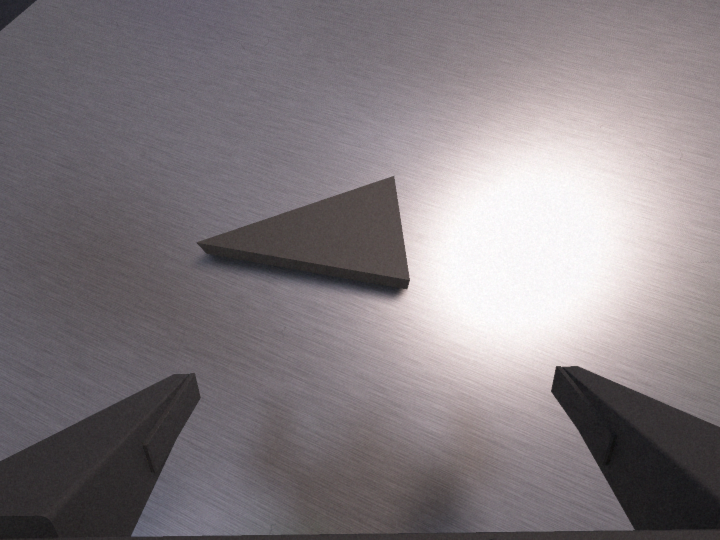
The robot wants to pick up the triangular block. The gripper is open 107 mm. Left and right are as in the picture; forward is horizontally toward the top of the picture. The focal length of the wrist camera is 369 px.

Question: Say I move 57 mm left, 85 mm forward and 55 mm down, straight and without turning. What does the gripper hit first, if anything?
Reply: The triangular block

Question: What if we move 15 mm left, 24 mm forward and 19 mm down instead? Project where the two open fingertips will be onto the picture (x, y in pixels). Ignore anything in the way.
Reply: [192, 325] and [476, 319]

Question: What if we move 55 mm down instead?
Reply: [251, 398] and [495, 394]
